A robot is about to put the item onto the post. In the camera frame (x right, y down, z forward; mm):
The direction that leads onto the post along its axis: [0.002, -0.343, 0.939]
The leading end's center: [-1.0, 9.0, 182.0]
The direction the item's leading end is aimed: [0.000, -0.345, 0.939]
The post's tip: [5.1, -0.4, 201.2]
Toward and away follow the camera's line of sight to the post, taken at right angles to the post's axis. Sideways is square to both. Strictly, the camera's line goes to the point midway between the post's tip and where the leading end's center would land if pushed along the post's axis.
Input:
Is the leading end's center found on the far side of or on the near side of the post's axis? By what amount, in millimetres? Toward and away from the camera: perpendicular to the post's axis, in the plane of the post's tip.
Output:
2.0 mm to the far side
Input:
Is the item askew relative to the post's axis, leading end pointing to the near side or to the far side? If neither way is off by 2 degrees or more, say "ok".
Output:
ok
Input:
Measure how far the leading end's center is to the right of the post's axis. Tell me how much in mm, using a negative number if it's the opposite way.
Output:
-6.0
